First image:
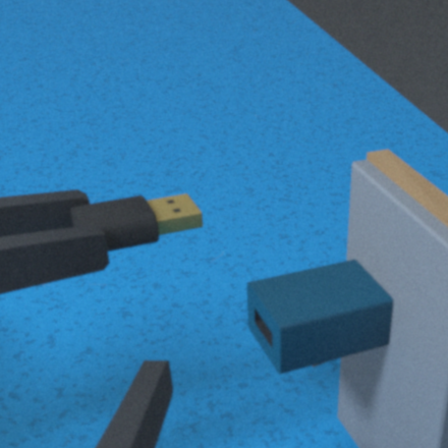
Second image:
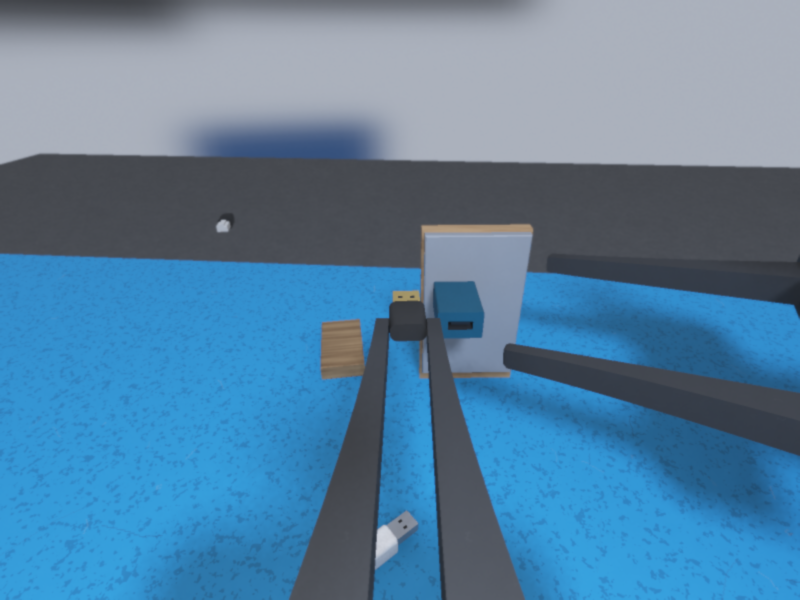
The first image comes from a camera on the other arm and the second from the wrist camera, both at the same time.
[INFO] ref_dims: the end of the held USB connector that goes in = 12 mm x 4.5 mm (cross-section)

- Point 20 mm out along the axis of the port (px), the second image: x=465, y=349
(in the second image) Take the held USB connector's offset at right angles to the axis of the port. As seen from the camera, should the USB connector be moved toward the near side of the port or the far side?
far
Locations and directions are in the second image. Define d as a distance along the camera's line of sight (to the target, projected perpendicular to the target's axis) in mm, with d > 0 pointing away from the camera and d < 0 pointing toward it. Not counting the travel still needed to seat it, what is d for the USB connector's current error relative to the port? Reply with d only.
-26
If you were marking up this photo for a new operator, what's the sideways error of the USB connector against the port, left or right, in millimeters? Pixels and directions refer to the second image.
Left, 24 mm
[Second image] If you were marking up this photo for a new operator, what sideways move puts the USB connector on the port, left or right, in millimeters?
Right, 24 mm
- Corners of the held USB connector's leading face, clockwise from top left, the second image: x=392, y=290, x=419, y=290, x=418, y=298, x=392, y=299
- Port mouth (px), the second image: x=460, y=325
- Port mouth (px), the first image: x=263, y=327
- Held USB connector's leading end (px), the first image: x=195, y=210
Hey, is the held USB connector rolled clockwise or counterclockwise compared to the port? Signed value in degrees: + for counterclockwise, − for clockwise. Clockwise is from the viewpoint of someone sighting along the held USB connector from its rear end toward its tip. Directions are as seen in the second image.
0
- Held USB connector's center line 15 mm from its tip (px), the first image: x=139, y=220
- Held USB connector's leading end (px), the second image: x=405, y=294
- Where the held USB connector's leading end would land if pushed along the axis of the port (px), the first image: x=224, y=205
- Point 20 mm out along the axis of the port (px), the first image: x=189, y=345
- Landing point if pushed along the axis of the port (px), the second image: x=405, y=286
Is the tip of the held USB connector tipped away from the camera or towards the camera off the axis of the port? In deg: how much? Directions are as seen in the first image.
1° away
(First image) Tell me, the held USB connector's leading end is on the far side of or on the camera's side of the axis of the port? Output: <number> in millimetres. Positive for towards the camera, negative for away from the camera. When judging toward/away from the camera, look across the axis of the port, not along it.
-11
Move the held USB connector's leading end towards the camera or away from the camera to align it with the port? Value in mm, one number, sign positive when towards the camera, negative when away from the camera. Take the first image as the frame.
11
